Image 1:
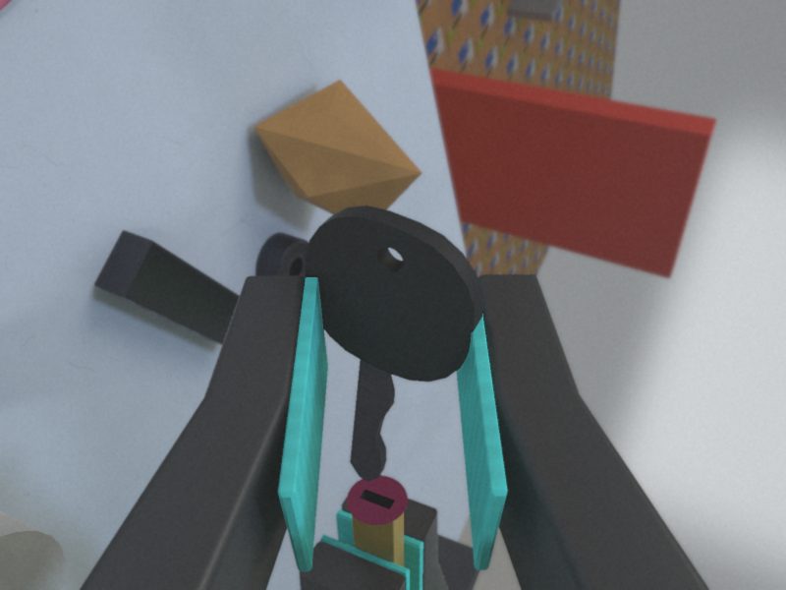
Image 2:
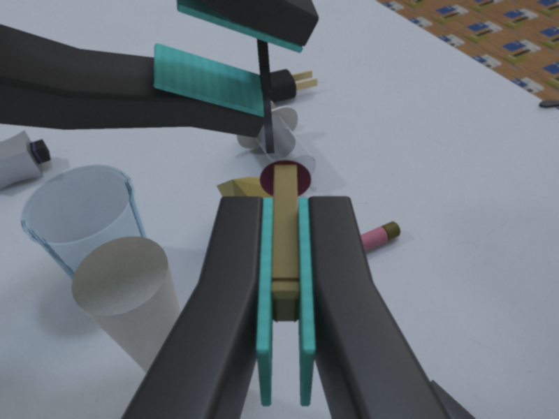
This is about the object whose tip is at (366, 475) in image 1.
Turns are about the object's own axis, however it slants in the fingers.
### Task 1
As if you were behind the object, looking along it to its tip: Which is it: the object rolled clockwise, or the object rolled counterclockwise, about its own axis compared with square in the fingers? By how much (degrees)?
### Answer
28 deg clockwise
